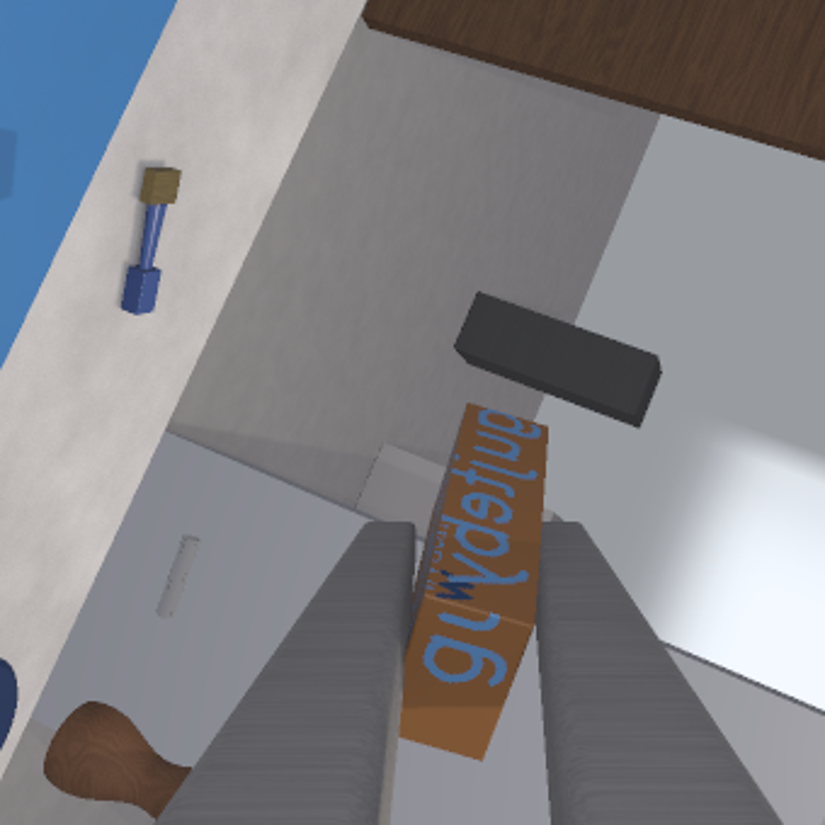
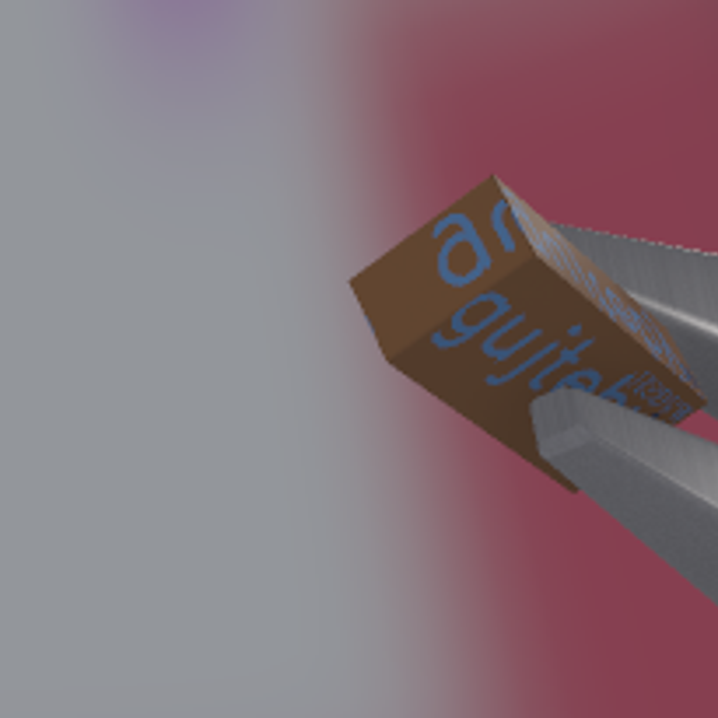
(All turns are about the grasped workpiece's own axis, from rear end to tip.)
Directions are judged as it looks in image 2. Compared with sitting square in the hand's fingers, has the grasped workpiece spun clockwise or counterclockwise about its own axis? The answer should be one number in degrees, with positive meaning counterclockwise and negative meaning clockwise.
16
